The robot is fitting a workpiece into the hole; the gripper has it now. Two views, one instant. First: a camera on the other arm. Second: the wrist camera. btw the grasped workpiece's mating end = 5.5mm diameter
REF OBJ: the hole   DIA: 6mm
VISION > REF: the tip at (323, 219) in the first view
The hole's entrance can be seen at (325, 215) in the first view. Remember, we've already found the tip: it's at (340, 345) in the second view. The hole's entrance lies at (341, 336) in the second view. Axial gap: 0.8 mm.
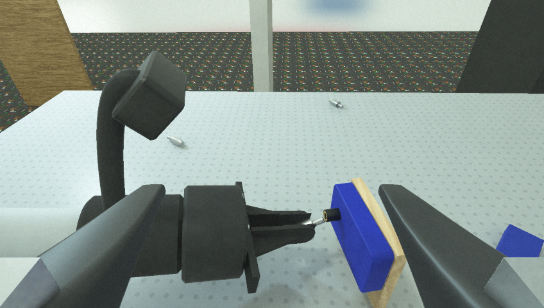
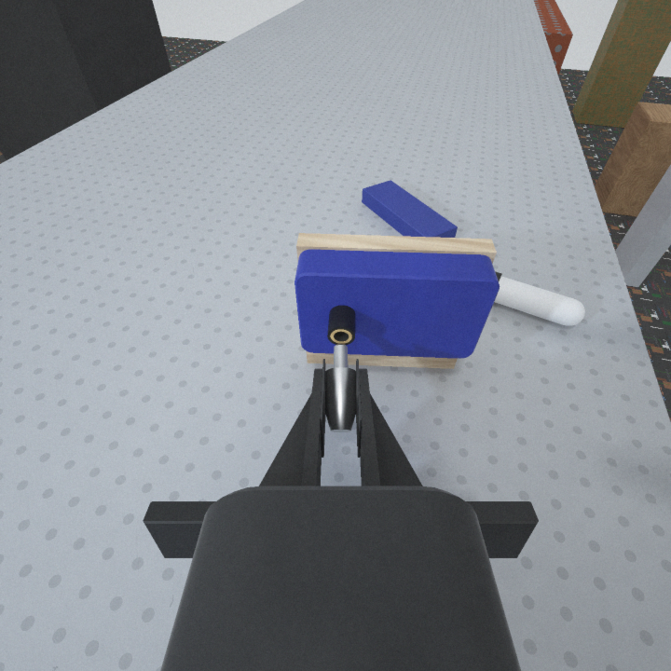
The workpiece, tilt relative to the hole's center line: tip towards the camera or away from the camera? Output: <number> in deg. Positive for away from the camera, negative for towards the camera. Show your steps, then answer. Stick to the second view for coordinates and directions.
If it were straight, the workpiece would be seen about 50° from end-on
It's seen about 69° from end-on
Its tail end leans 69 - 50 = 19° away from the camera, so its tip points towards the camera
Answer: -19
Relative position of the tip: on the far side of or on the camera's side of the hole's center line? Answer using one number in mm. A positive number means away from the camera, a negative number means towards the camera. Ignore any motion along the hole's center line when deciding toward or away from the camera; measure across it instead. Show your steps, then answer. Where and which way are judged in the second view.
The second view: tip at (340, 345), hole at (341, 336)
The first view: tip at (323, 219), hole at (325, 215)
Let g be the gap along the axis, d the offset away from the second view's camera, and s the offset to the right in the second view
s ≈ 0.0 mm
In the second view it looks 3.5 mm out along the axis: 0.75 g + 0.66 d = 3.5
In the first view it looks 1.7 mm out along the axis: 0.96 g + 0.22 d - 0.17 s = 1.7
Solving: g = 0.8 mm, d = 4.4 mm
Answer: +4.4
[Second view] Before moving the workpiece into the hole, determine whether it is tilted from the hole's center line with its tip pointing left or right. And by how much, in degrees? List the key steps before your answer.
Tip at (340, 345)
30 mm back along its center line: (340, 421)
If it were straight, that would be at (337, 411)
The difference has a component of 4.4 px right
At about 2.8 px/mm, that's 4.4 / 2.8 = 1.6 mm
Its tail end leans asin(1.6 / 30) = 3° that way, so its tip points left
Answer: 3° left
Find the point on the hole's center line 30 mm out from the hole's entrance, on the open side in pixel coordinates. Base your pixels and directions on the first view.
(291, 220)
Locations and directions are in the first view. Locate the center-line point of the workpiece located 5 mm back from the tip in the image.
(318, 221)
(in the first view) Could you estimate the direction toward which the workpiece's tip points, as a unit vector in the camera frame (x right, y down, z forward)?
[0.92, -0.40, -0.04]
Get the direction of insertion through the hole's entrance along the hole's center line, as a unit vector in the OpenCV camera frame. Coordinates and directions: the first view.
[0.99, -0.11, 0.13]
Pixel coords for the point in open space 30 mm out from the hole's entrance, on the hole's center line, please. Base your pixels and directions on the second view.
(337, 402)
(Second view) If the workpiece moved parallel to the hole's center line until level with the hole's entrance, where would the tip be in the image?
(340, 343)
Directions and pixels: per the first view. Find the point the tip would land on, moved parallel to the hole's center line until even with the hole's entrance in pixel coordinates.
(324, 219)
